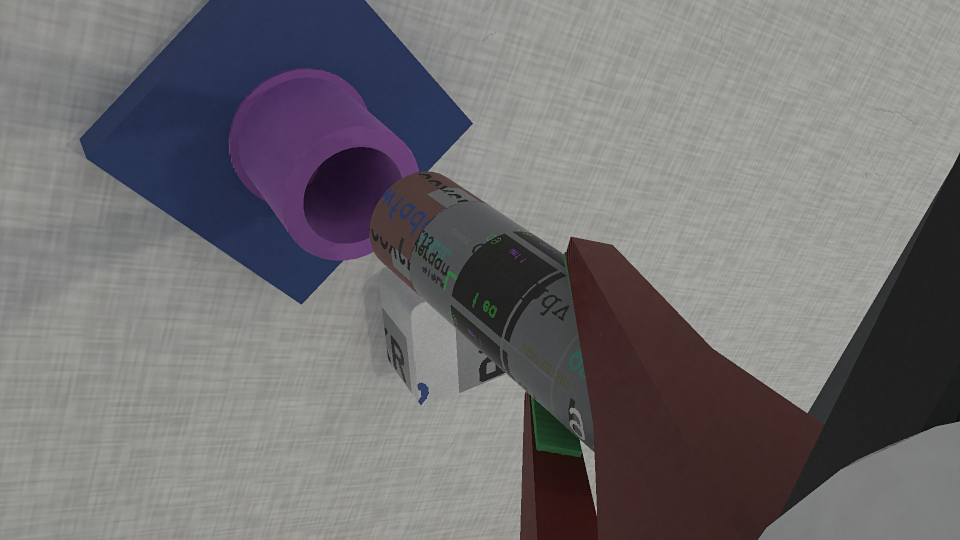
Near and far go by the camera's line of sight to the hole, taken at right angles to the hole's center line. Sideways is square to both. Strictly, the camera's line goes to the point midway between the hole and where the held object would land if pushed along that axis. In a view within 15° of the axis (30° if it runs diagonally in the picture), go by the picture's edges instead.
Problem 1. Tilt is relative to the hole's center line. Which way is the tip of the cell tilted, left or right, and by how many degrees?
Left, 5 degrees
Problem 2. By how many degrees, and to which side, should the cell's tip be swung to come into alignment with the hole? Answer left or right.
5 degrees, right
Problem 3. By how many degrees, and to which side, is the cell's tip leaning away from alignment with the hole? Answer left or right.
5 degrees, left
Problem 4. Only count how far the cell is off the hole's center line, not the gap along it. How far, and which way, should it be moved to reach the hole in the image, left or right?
6 mm left
